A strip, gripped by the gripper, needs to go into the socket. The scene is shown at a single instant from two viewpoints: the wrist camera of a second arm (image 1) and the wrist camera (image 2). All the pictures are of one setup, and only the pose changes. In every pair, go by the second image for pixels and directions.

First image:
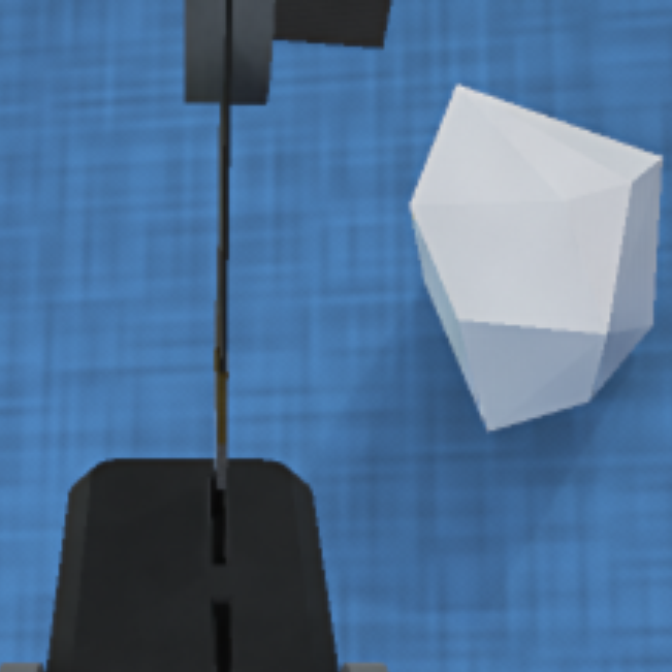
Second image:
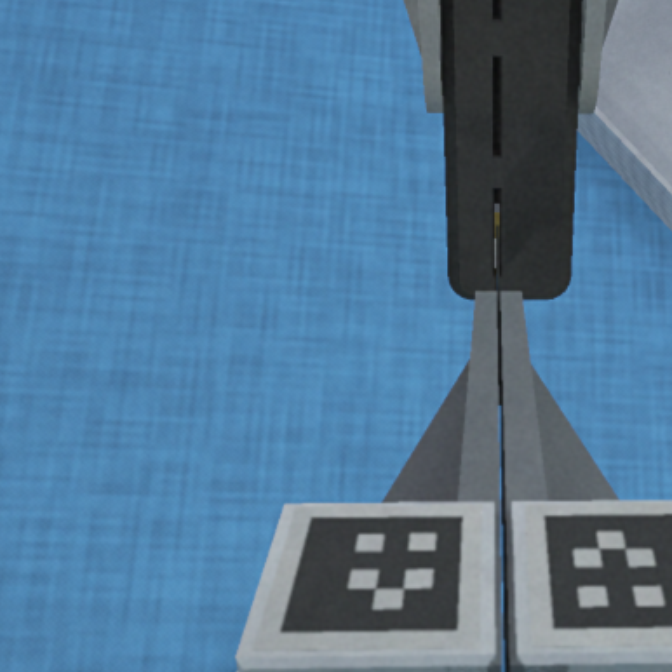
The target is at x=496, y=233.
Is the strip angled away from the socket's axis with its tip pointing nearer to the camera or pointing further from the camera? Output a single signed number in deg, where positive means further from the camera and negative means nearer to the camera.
0
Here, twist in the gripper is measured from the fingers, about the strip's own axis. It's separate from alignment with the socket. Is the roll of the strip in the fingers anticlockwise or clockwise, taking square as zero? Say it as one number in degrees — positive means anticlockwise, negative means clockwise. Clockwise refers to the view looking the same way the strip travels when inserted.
0
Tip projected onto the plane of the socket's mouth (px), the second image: x=496, y=233

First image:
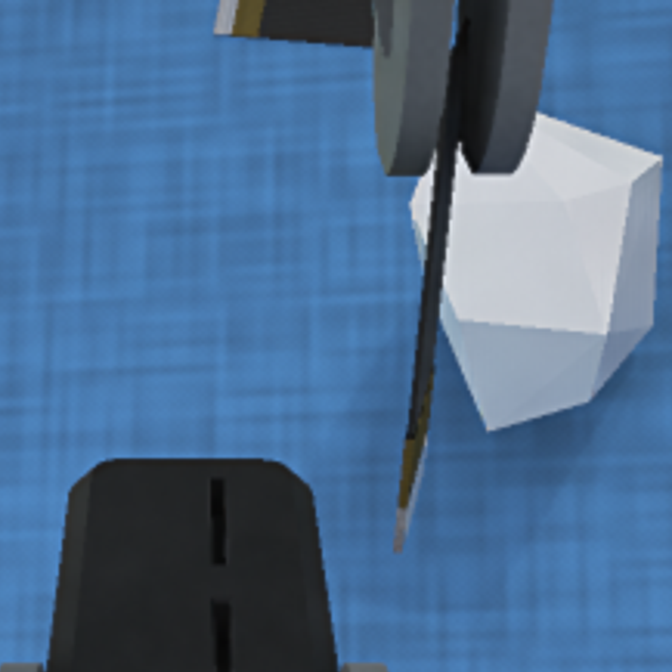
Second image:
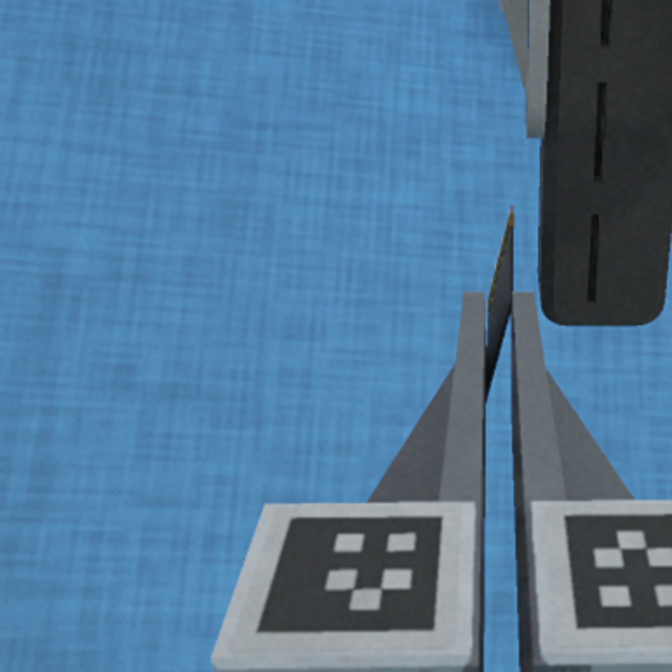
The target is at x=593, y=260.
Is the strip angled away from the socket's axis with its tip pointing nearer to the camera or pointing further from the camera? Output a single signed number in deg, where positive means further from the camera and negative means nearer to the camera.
0
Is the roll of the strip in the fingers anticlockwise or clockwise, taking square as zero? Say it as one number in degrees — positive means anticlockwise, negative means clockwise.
-13
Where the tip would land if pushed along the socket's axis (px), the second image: x=501, y=242

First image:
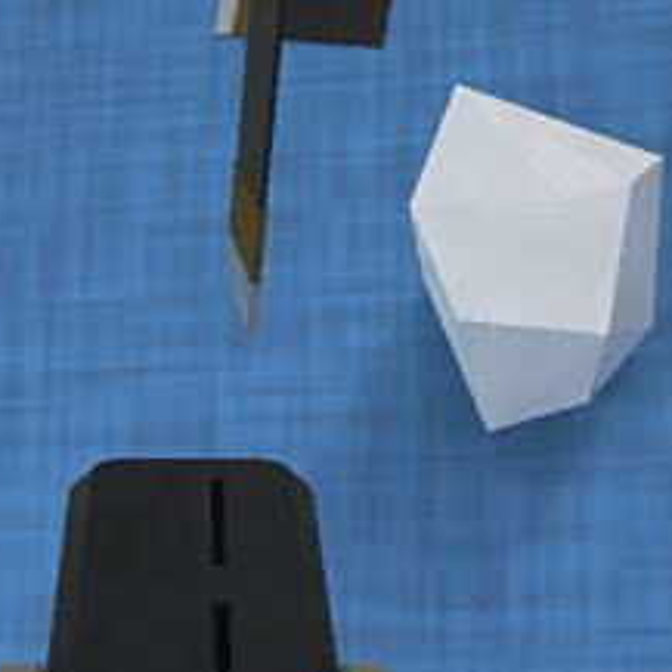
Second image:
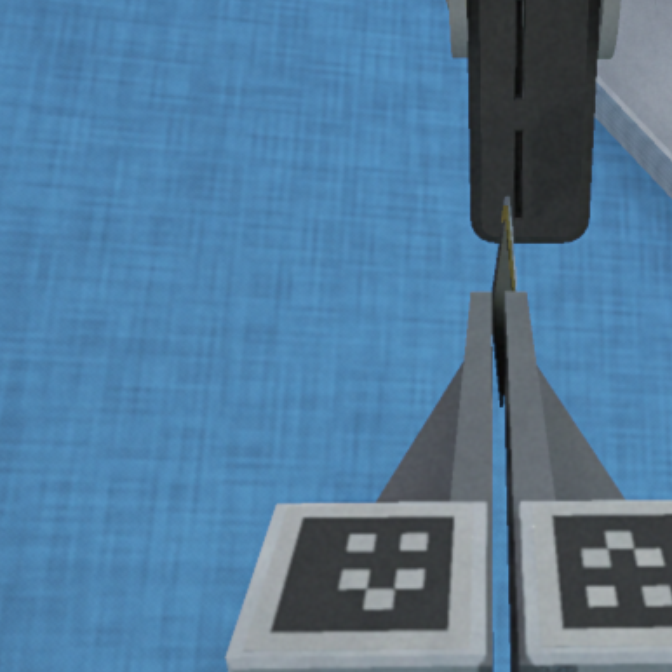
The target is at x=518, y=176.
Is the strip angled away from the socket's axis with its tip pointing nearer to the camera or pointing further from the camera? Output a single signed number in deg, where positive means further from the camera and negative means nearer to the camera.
-3
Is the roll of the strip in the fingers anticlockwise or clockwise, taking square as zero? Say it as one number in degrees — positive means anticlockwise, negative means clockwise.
5
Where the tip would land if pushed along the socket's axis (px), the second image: x=509, y=206
